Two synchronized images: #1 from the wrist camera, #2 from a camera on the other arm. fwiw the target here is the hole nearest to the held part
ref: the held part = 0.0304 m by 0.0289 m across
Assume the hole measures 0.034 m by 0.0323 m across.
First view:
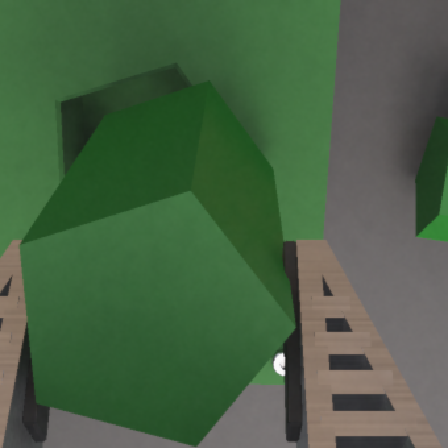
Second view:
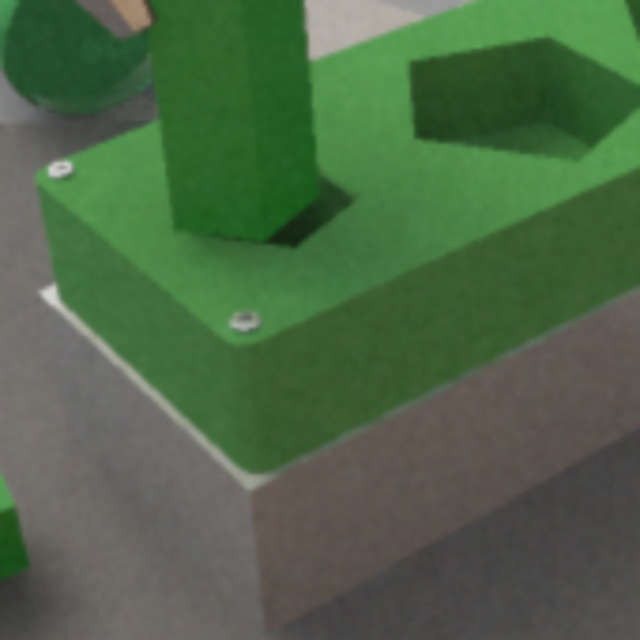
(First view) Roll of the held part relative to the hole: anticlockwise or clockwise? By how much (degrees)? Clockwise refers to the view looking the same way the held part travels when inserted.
2° anticlockwise
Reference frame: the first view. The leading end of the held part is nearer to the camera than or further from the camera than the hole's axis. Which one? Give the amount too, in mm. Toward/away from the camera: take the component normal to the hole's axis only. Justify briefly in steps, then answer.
The first view: tip at (182, 168), hole at (143, 164)
The second view: tip at (239, 200), hole at (269, 200)
Let g be the gap along the axis, d the offset away from the first view's camera, and s the offset to the right in the first view
s ≈ 6.6 mm
In the first view it looks -1.8 mm out along the axis: 0.27 g + 0.96 d - 0.07 s = -1.8
In the second view it looks 0.5 mm out along the axis: 0.84 g + 0.52 d - 0.14 s = 0.5
Solving: g = 3.1 mm, d = -2.3 mm
So: 2.3 mm nearer
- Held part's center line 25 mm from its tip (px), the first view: (172, 212)
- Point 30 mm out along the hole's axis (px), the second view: (257, 71)
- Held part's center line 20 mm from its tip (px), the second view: (230, 114)
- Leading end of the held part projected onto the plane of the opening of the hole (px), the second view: (241, 213)
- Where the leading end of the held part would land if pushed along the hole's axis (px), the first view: (183, 164)
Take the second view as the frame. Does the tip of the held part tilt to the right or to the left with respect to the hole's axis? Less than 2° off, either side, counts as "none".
none
